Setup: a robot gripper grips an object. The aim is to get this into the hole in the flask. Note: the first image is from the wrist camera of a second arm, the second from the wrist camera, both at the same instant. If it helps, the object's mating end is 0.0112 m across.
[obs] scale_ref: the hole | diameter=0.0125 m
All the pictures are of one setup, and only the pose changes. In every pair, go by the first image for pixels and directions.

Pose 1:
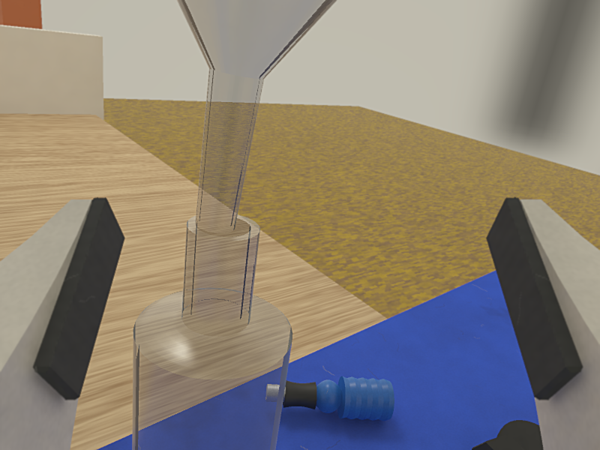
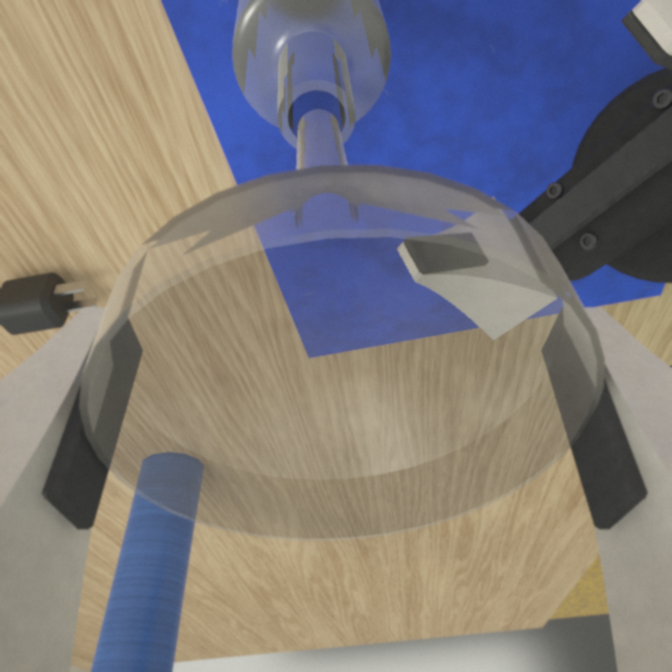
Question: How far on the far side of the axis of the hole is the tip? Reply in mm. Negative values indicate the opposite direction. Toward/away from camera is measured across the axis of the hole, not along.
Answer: -1.2
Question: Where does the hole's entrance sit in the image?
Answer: (223, 225)
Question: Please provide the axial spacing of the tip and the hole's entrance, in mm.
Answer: 0.4

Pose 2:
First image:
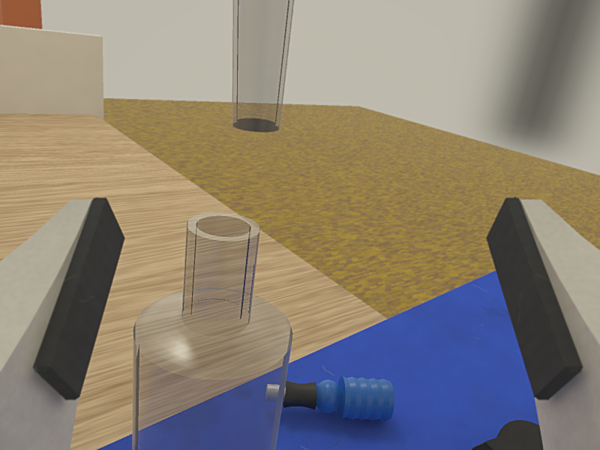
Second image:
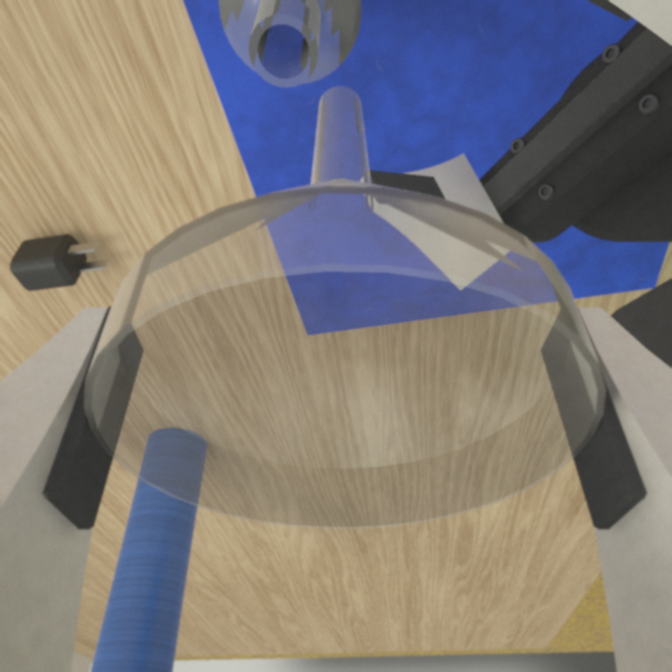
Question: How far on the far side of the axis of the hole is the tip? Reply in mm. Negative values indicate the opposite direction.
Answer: -12.9
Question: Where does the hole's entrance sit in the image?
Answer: (223, 225)
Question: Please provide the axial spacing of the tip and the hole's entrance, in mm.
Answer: 25.9
